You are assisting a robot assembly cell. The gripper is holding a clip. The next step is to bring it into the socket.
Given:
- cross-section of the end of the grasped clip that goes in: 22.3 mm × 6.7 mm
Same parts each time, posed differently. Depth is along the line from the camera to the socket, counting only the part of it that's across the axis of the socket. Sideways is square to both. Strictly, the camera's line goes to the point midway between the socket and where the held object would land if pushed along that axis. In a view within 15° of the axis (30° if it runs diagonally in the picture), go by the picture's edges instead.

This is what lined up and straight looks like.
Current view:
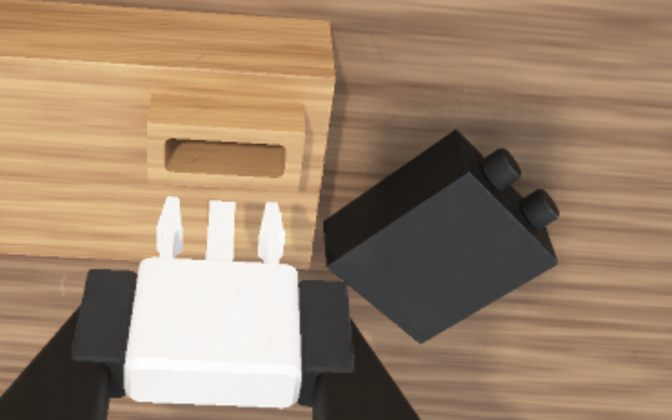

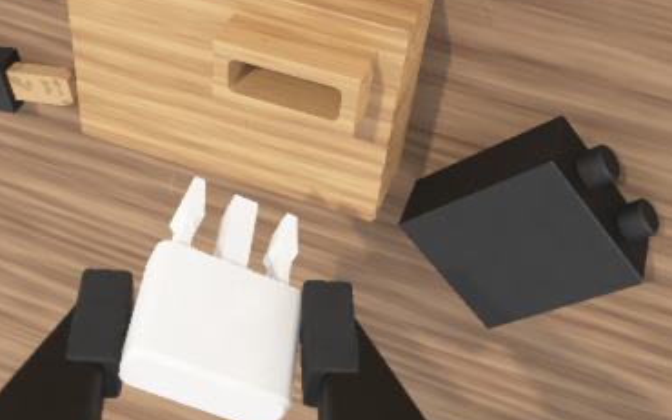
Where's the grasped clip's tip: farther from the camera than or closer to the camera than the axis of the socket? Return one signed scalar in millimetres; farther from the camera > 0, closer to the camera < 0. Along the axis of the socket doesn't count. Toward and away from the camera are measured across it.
4.6
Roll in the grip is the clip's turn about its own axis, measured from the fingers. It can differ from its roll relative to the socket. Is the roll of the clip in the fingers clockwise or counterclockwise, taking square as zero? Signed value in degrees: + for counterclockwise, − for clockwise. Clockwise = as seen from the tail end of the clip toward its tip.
-19
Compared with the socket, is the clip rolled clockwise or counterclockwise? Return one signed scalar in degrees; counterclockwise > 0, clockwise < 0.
-20
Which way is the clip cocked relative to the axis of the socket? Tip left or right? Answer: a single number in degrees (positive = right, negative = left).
-13
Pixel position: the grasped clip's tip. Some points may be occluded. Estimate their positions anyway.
[240, 209]
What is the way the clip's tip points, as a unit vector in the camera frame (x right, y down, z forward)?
[0.11, -0.70, 0.71]

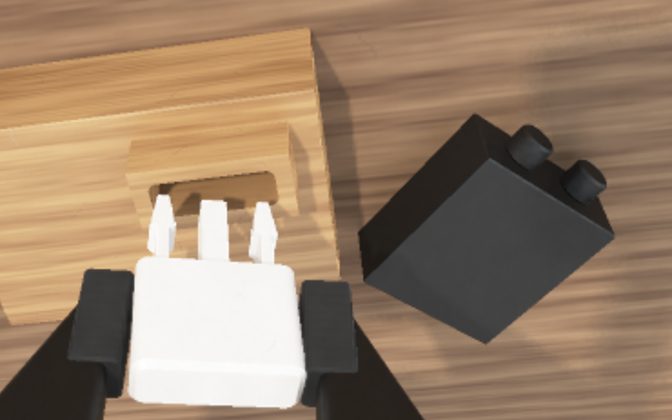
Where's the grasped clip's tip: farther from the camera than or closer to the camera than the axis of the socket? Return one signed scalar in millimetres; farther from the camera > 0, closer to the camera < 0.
-0.1
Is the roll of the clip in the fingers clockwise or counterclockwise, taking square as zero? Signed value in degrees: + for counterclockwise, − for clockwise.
-4
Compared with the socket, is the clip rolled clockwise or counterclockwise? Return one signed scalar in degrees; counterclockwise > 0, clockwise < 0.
-17
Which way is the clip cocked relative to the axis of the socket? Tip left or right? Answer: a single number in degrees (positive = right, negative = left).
-4
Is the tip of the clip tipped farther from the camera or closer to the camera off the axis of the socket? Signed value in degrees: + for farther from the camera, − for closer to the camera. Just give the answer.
0
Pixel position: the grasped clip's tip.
[211, 213]
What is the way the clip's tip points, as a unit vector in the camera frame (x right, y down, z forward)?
[-0.07, -0.66, 0.75]

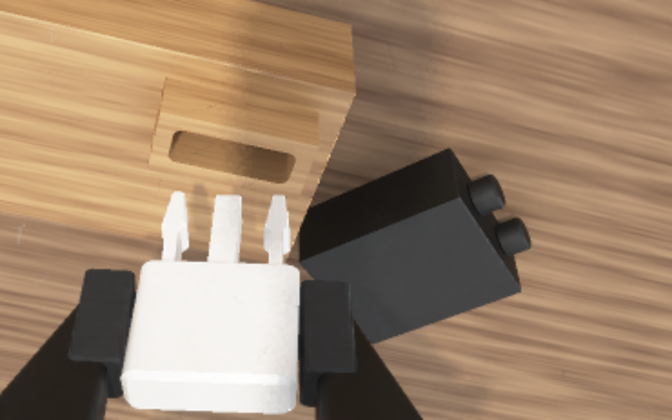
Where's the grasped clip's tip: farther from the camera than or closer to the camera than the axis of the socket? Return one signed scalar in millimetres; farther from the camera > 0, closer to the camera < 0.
0.0
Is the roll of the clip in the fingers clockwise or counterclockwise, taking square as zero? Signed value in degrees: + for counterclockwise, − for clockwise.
5
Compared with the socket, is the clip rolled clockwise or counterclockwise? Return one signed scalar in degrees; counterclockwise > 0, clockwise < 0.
15
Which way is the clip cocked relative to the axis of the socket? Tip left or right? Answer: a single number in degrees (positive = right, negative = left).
2
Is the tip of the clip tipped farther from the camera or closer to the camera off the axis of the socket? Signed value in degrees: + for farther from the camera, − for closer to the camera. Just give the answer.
0
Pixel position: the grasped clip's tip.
[229, 207]
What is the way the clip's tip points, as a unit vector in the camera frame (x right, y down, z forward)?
[0.04, -0.72, 0.69]

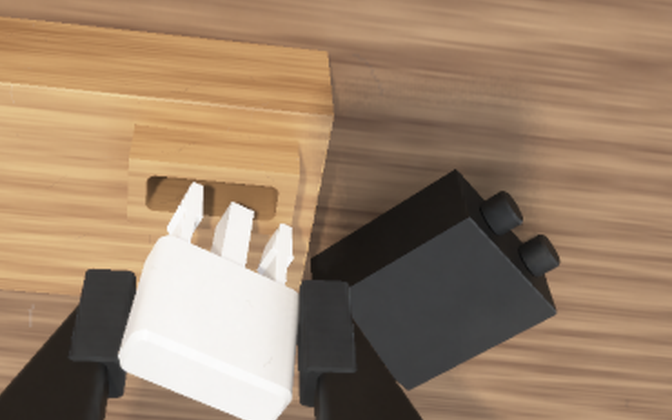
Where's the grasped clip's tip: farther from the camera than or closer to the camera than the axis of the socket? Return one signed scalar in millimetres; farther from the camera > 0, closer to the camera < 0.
3.2
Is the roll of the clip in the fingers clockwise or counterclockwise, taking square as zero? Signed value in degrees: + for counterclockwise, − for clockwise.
-23
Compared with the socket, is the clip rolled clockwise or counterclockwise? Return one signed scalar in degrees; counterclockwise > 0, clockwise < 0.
-20
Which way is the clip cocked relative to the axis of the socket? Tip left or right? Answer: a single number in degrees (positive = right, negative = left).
5
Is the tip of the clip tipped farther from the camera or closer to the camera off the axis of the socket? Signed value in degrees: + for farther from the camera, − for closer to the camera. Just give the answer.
2
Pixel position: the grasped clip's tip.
[235, 217]
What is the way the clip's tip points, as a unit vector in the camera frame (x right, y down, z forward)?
[0.08, -0.62, 0.78]

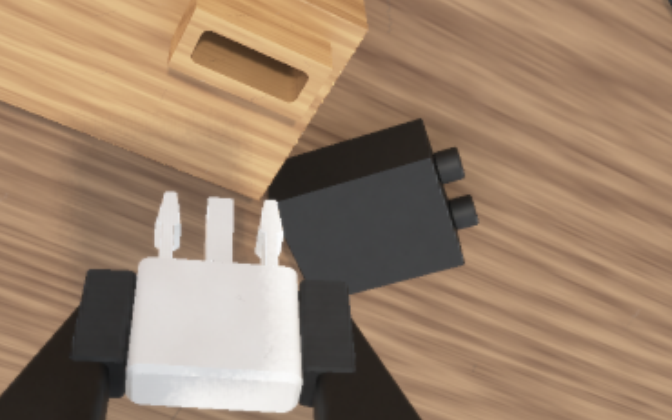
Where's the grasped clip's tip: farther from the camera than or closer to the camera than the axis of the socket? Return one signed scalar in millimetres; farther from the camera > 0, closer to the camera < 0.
9.3
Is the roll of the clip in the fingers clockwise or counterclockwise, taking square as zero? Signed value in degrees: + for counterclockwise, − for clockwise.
-3
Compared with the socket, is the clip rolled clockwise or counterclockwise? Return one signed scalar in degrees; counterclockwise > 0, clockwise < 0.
20
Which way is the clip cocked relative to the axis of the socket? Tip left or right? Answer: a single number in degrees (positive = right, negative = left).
-1
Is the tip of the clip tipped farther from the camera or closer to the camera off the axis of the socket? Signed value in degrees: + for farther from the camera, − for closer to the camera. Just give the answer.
-3
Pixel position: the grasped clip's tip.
[219, 209]
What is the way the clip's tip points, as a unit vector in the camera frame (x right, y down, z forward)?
[-0.02, -0.69, 0.72]

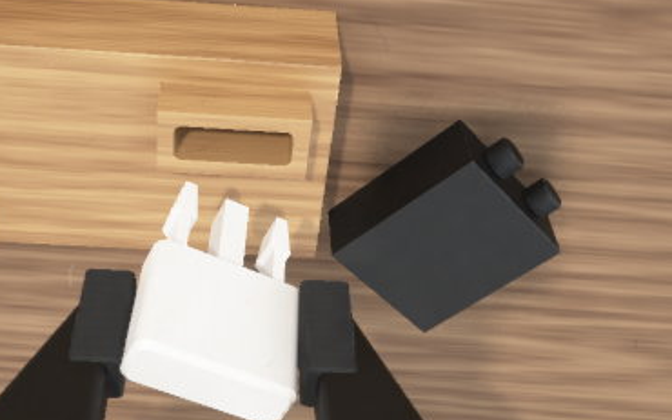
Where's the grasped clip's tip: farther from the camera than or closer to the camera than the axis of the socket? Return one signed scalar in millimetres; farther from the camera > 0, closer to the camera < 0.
0.0
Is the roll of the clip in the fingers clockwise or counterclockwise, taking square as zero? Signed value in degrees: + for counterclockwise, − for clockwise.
-21
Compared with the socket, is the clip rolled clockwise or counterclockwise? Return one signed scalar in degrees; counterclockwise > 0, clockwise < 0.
-21
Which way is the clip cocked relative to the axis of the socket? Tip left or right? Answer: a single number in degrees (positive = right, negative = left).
3
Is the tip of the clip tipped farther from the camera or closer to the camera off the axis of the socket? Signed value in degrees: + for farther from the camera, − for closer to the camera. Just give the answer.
0
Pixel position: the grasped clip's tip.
[230, 214]
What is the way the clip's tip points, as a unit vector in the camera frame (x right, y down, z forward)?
[0.04, -0.65, 0.76]

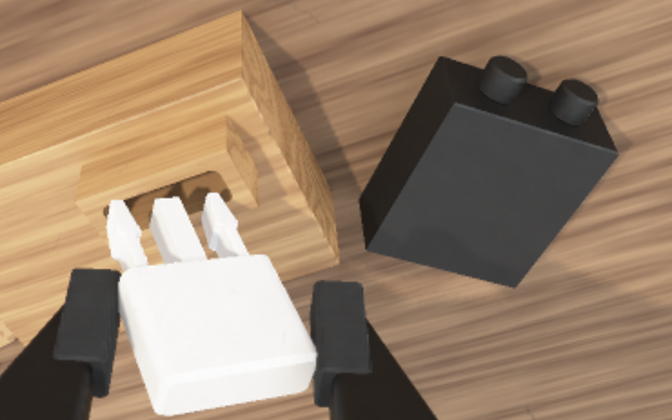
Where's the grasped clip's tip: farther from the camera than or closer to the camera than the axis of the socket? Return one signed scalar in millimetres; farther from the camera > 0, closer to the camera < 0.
-1.7
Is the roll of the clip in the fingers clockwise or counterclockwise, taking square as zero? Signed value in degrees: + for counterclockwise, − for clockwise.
-10
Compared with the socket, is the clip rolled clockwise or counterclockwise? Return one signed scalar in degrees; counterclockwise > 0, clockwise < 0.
-36
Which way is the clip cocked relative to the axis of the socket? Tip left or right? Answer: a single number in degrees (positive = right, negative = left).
-20
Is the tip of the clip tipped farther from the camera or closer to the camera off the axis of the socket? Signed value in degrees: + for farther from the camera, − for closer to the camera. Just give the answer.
0
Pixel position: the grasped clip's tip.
[163, 210]
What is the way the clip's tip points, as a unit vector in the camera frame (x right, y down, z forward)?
[-0.37, -0.67, 0.64]
